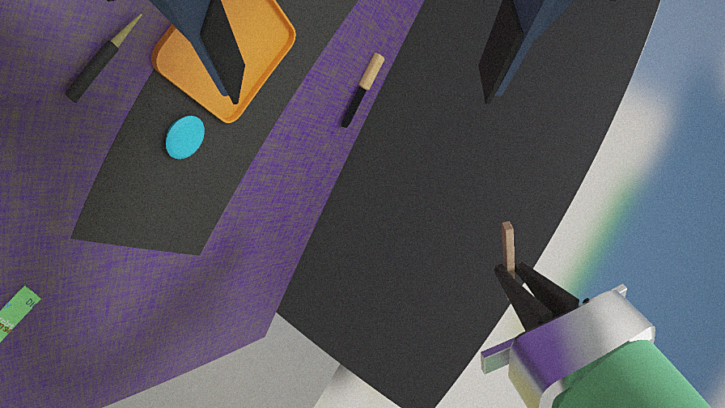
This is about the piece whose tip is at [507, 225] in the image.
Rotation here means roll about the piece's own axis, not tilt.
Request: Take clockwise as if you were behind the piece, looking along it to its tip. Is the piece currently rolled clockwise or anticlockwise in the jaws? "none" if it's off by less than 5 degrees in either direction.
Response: Anticlockwise

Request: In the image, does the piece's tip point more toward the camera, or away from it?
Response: Toward
